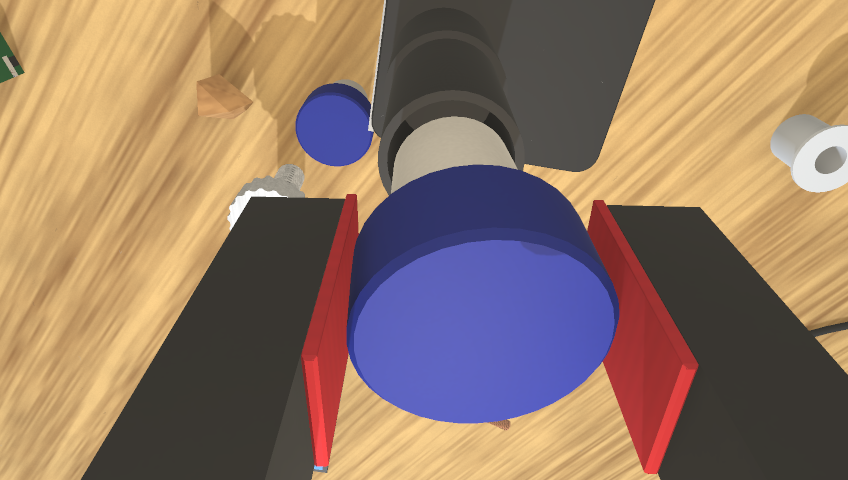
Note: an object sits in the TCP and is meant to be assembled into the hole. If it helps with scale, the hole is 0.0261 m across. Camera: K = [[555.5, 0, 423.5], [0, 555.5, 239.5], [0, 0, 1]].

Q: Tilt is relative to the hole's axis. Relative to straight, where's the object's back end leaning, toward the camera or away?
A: It's leaning away from the camera.
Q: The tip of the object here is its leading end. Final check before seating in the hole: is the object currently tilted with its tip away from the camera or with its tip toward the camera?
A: It is tilted with its tip 5° toward the camera.
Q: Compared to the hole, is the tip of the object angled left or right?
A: Left.
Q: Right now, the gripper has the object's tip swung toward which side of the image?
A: Left
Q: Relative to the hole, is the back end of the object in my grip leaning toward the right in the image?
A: Yes
